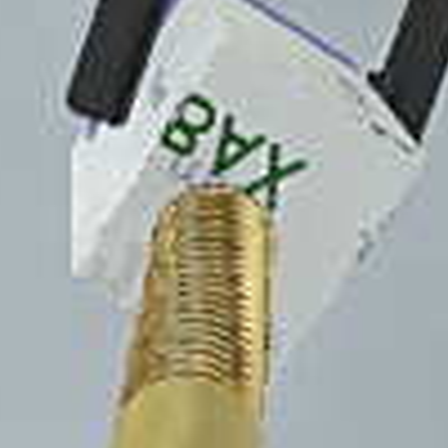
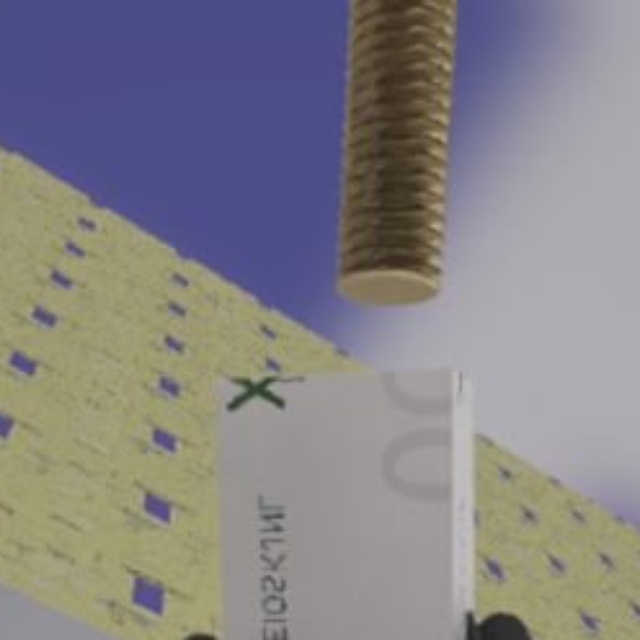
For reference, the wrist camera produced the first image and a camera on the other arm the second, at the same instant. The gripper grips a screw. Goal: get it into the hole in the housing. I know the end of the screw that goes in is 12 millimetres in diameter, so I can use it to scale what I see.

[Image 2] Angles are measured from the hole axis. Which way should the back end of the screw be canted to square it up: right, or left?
It should be canted left.
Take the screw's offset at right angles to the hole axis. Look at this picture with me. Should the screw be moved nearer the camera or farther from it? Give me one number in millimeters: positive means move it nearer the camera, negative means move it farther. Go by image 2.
-2.6 mm
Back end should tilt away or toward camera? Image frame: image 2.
toward
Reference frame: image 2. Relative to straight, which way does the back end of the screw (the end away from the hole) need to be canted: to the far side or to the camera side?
Camera side
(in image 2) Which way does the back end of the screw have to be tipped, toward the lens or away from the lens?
Toward the lens
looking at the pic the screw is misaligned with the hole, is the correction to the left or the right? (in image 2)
to the left
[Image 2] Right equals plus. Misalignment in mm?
1.8 mm
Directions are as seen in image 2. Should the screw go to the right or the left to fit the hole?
It should go to the left.
